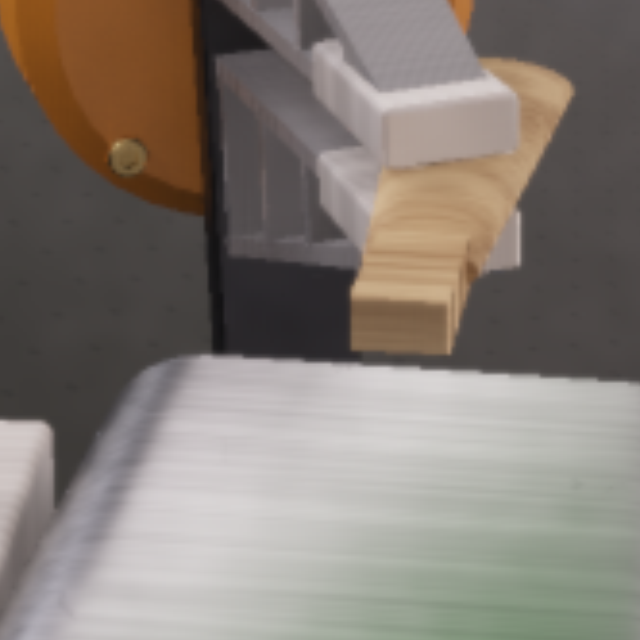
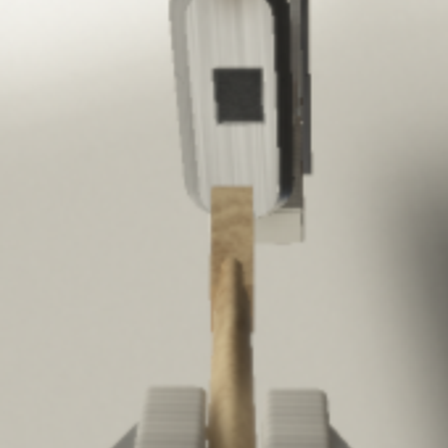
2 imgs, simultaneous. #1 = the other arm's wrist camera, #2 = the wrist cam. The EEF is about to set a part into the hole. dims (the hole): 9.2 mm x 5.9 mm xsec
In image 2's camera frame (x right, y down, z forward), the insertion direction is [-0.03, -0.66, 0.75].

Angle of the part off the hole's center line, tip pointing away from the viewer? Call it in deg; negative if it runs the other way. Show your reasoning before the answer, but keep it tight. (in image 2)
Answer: If it were straight, the part would be seen about 45° from end-on
It's seen about 46° from end-on
Its back end leans 46 - 45 = 1° away from the viewer, so its tip points toward the viewer
Answer: -1

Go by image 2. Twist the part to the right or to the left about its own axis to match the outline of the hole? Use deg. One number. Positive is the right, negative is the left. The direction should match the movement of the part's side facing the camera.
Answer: -2

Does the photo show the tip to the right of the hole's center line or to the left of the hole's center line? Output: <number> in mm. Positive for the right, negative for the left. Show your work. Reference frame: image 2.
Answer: Tip at (233, 208), hole at (239, 97)
Gap along the axis ≈ 21.9 mm
Pushed straight in, it lands at (234, 87)
Its miss has a component of 4.5 px to the left
Scale that way ≈ 7.9 px/mm
Offset = 4.5 / 7.9 = 0.6 mm
Answer: -0.6

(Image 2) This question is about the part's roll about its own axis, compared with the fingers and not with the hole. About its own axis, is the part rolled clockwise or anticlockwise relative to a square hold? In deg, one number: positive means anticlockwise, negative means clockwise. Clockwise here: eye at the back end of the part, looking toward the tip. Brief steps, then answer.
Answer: Across its tip, its midline runs from (213, 209) to (252, 208)
Square in the fingers, that would run from (213, 208) to (252, 209)
So it's rolled about 2° anticlockwise
Answer: 2

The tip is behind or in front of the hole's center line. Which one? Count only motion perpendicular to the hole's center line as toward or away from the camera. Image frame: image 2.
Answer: In front

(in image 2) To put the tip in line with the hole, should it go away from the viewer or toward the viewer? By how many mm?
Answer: Away, 1.6 mm
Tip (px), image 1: (399, 326)
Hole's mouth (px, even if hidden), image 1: (387, 460)
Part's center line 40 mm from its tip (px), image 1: (458, 162)
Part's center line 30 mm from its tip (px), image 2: (231, 424)
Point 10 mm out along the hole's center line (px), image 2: (238, 150)
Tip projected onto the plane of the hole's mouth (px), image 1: (364, 453)
